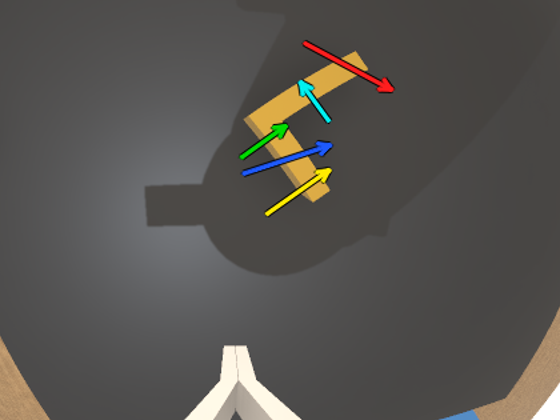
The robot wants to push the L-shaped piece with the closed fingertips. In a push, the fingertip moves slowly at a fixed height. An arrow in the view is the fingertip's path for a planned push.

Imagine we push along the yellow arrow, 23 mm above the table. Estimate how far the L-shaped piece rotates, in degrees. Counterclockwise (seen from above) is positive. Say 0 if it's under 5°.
29

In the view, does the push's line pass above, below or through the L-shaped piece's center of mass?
Below it

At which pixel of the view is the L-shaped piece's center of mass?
[299, 117]

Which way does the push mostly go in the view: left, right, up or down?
right

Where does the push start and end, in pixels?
From [267, 213] to [328, 170]
